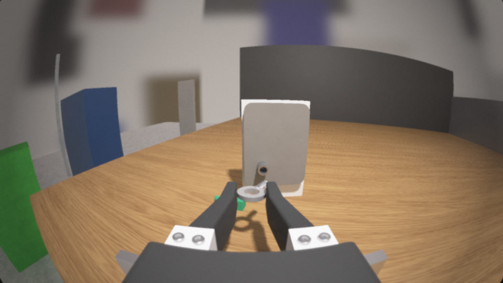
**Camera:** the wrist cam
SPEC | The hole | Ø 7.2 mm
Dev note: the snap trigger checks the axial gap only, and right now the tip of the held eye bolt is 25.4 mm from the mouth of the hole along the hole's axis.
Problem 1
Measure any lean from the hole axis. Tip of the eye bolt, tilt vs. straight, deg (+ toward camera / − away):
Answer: -15°
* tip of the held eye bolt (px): (265, 183)
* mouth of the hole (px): (263, 170)
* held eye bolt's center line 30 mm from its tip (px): (246, 197)
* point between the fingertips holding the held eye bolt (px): (251, 195)
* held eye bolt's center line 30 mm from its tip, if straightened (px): (269, 204)
